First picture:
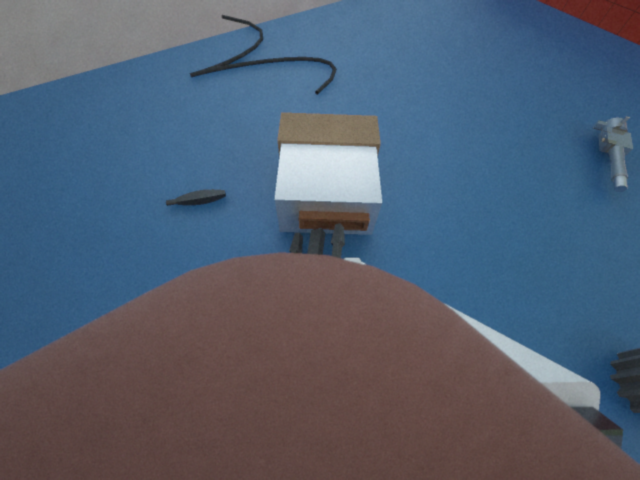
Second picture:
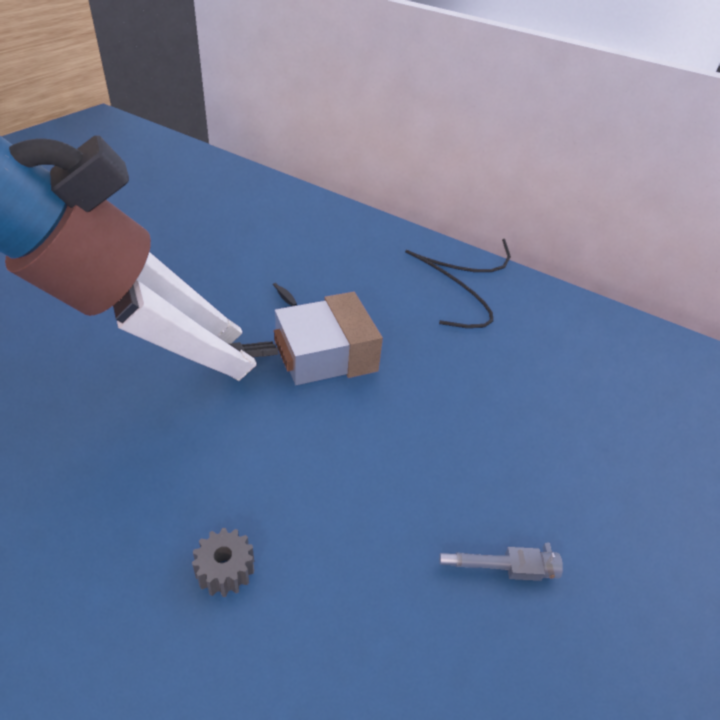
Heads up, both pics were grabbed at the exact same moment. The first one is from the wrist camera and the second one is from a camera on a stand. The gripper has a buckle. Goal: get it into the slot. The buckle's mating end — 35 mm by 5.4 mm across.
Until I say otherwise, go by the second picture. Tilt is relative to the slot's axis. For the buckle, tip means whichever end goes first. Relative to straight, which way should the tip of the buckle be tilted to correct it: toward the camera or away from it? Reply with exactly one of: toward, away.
away

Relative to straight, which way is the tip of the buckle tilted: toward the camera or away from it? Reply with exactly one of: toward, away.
toward

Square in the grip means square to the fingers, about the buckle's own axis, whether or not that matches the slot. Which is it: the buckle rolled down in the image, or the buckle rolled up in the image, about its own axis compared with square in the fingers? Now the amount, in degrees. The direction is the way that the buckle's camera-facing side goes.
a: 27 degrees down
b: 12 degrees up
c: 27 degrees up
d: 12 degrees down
c

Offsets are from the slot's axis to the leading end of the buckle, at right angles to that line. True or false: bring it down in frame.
True

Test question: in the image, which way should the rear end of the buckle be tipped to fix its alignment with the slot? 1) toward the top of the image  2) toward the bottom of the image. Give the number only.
2

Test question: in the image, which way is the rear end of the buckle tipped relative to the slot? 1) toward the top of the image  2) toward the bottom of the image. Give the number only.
1

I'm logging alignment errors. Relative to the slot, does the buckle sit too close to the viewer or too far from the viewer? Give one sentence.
It sits too far from the viewer.

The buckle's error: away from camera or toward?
Away from the camera.

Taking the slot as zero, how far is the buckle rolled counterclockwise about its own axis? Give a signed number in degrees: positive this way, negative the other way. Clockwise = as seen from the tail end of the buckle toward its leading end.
30

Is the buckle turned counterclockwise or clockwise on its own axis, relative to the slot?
counterclockwise

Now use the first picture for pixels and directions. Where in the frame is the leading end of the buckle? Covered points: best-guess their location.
(318, 230)

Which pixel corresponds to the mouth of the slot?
(333, 224)

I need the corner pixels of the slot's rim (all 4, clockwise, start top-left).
(302, 220), (365, 222), (363, 228), (303, 227)

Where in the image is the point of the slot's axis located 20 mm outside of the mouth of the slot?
(333, 254)

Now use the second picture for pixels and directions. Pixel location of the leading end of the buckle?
(275, 347)

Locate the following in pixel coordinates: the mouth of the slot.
(280, 350)

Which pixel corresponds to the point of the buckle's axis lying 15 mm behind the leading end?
(257, 349)

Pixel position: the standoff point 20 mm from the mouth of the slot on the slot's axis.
(256, 355)

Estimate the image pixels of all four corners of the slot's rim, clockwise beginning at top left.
(274, 333), (286, 361), (286, 367), (274, 339)

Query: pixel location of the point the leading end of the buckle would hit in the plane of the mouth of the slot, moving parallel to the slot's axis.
(277, 347)

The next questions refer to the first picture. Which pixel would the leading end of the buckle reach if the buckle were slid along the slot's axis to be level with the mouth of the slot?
(318, 228)
